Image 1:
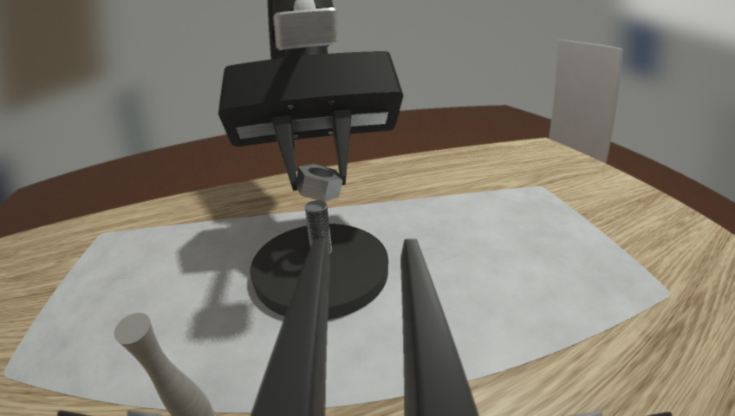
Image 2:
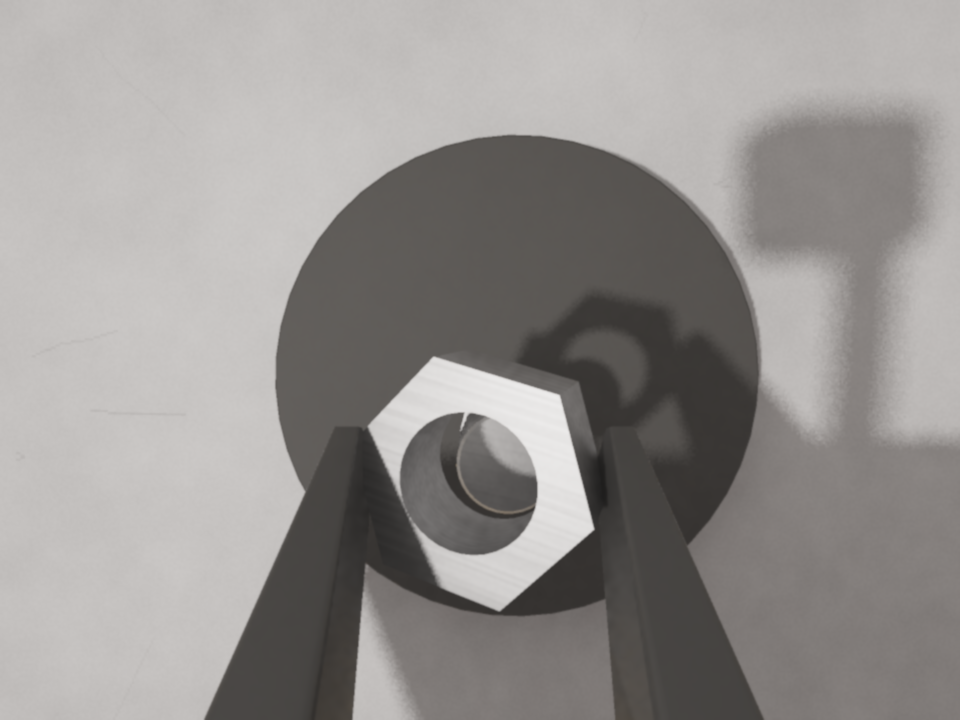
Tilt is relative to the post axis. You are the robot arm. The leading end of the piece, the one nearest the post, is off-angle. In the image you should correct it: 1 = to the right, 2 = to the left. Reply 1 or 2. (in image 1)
1
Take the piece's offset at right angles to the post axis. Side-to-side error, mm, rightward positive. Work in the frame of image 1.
2.1 mm
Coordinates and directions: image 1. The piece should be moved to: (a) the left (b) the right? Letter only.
a
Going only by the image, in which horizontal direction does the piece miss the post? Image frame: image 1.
Rightward
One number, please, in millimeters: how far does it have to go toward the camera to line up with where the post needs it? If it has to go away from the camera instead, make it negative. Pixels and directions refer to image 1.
-4.0 mm
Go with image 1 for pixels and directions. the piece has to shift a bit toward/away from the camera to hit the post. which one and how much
away, 4.0 mm
